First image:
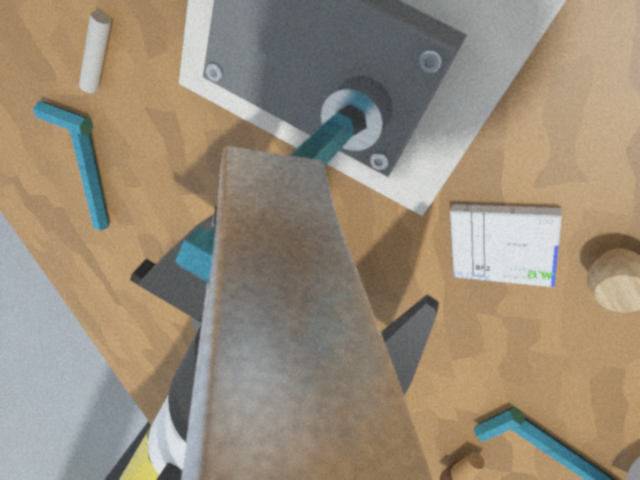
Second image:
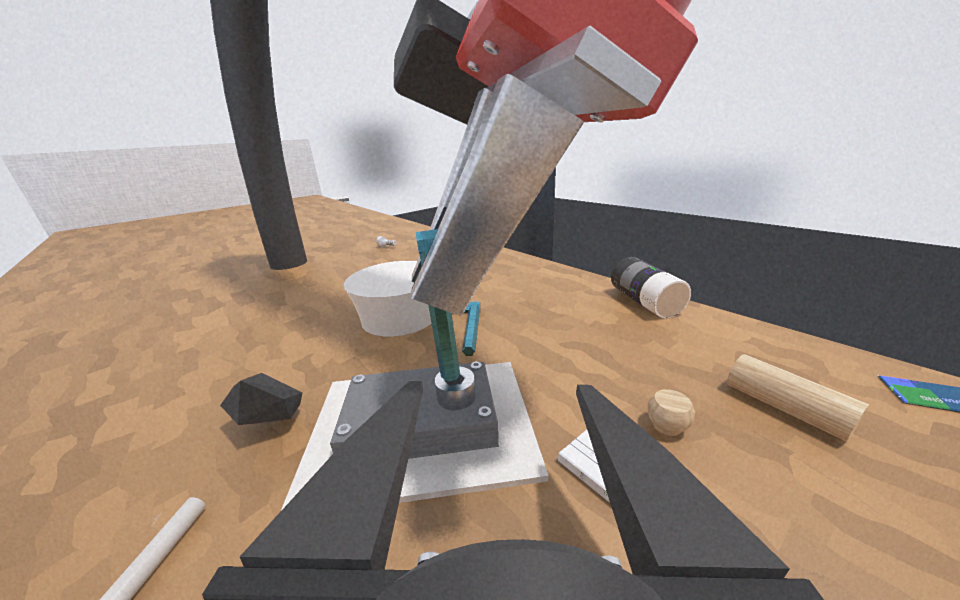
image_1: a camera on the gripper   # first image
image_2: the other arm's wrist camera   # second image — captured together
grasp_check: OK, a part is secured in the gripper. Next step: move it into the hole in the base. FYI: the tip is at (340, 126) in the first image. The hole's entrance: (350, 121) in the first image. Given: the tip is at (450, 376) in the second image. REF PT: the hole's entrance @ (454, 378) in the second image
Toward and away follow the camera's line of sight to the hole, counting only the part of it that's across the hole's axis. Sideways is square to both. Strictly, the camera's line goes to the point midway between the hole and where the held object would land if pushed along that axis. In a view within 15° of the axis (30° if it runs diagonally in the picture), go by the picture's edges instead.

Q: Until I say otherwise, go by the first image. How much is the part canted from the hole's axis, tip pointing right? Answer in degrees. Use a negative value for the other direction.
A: 2

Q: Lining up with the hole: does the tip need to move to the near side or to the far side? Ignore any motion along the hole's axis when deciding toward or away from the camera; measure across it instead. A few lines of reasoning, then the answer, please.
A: The first image: tip at (340, 126), hole at (350, 121)
The second image: tip at (450, 376), hole at (454, 378)
Let g be the gap along the axis, d the offset away from the first image's camera, and s the offset to the right in the first image
s ≈ -1.2 mm
In the first image it looks 3.3 mm out along the axis: 0.51 g + 0.86 d + 0.01 s = 3.3
In the second image it looks 1.3 mm out along the axis: 0.79 g - 0.59 d - 0.17 s = 1.3
Solving: g = 3.0 mm, d = 2.1 mm
Final answer: Near side

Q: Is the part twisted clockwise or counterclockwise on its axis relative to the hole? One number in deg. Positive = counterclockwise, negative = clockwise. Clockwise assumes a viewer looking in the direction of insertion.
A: 3
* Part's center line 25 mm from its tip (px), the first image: (304, 163)
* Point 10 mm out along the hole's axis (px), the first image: (339, 135)
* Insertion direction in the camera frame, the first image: [0.38, -0.59, 0.71]
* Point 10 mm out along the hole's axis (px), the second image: (452, 362)
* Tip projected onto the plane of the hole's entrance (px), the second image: (451, 380)
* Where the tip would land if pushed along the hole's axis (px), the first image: (344, 122)
